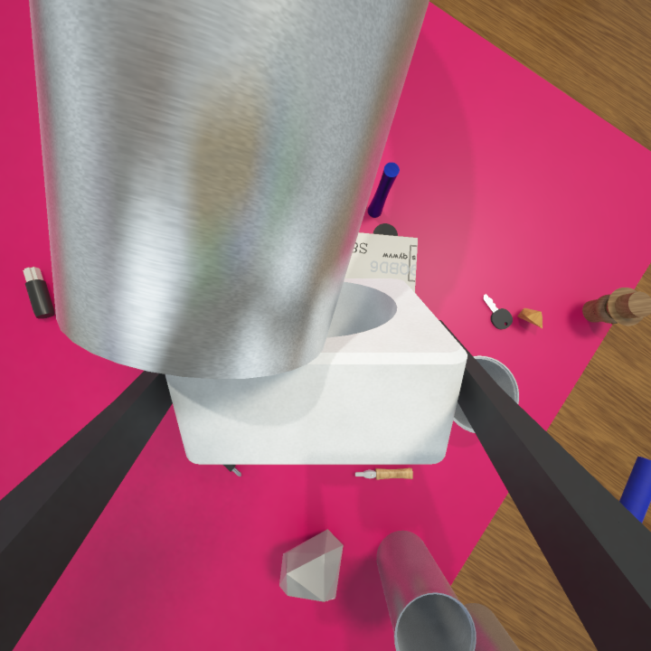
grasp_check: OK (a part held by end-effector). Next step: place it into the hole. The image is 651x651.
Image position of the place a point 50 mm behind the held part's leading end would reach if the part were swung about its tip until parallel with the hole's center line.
(165, 39)
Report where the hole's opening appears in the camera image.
(315, 302)
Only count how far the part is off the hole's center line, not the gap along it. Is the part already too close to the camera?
Yes
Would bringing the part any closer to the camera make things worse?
Yes
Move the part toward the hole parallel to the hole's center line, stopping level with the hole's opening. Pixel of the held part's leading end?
(217, 351)
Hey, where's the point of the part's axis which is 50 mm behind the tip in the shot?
(246, 62)
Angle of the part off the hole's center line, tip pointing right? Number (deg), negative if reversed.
-15
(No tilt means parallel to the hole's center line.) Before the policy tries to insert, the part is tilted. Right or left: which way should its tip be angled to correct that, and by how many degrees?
Right, 15 degrees
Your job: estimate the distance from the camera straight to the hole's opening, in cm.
10.8 cm
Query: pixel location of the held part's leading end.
(212, 316)
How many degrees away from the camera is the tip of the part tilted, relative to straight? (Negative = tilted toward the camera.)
-2°
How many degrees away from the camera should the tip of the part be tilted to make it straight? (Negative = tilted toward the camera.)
2°
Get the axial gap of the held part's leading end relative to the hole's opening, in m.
0.009 m
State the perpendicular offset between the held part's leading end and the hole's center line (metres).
0.043 m
